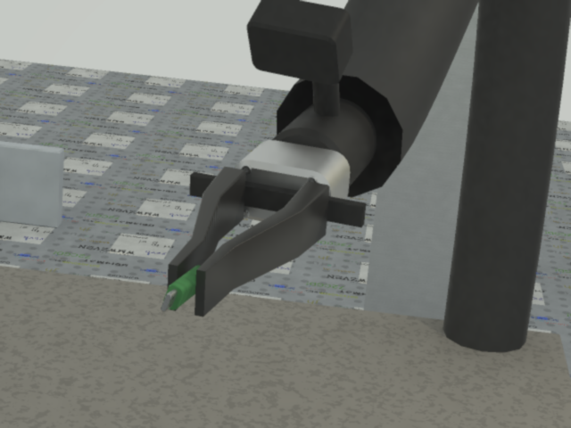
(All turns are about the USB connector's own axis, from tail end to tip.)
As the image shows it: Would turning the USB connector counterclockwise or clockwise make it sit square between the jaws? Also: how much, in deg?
Counterclockwise, 17 degrees
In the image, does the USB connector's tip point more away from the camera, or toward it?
Toward
